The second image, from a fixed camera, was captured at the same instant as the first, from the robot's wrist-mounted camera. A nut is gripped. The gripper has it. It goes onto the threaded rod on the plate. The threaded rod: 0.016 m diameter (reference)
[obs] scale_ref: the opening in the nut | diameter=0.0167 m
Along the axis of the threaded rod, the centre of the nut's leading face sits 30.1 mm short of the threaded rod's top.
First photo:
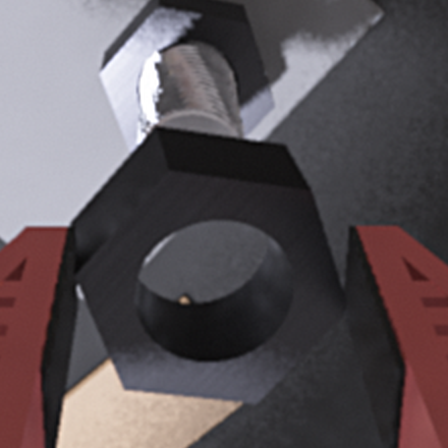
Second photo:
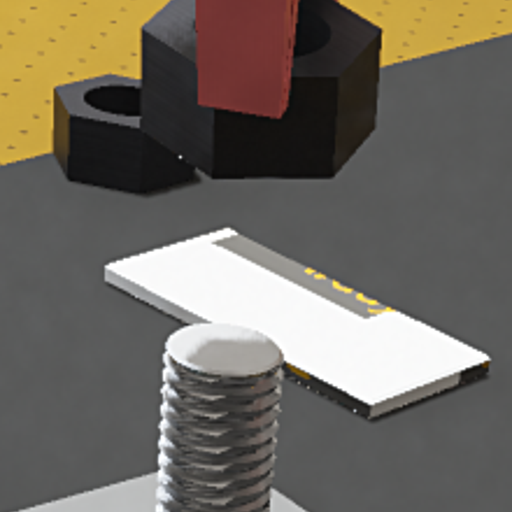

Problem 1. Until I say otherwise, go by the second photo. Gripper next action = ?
Tilt the nut's tail end 6.3 degrees away from the viewer, pivoting on its leading end. Move the nut 2.3 mm to the left and 0.5 mm away from the viewer. Then slide it straight on.
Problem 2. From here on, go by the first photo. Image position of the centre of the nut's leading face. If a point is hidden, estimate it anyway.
(197, 238)
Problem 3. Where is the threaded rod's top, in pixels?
(191, 164)
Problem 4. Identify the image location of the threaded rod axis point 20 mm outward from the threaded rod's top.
(194, 221)
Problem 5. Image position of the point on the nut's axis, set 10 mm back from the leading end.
(210, 278)
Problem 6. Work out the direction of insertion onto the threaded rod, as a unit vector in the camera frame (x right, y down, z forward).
[0.00, -0.42, 0.91]
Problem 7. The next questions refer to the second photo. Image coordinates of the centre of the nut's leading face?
(258, 131)
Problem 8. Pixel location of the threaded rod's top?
(224, 346)
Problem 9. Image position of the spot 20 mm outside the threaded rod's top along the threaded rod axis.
(235, 203)
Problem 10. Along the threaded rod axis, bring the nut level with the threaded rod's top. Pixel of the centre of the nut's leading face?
(242, 350)
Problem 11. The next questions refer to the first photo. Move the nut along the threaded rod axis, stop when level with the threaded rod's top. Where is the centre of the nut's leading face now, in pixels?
(192, 148)
